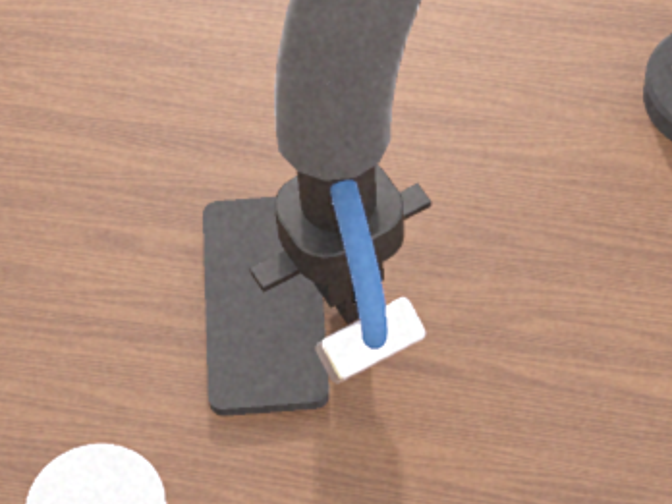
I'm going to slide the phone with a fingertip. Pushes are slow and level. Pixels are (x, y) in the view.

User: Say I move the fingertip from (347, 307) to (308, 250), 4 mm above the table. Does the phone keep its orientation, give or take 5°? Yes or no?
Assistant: No
